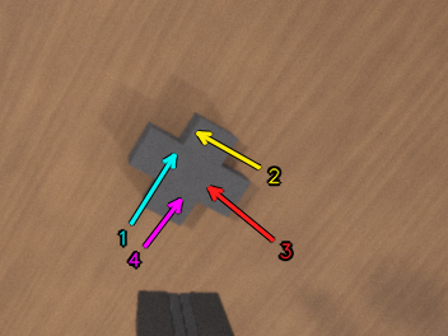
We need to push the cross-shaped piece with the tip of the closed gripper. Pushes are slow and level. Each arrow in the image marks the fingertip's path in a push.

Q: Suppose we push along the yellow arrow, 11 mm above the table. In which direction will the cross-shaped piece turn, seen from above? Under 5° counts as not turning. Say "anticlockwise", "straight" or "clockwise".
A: anticlockwise
